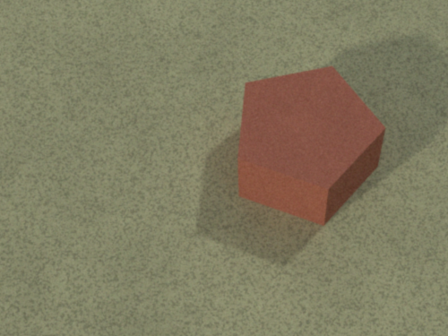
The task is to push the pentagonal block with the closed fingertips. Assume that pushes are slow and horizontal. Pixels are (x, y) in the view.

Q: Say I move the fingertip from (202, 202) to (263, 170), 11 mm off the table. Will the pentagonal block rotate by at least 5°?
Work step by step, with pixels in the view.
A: In the view, it goes mostly right.
The center of mass is at (304, 143). Projected to the push's height, it's at (303, 149).
The push's line passes through the center of mass.
Pushing right, through the center of mass, slides it with almost no turn.
Answer: No.
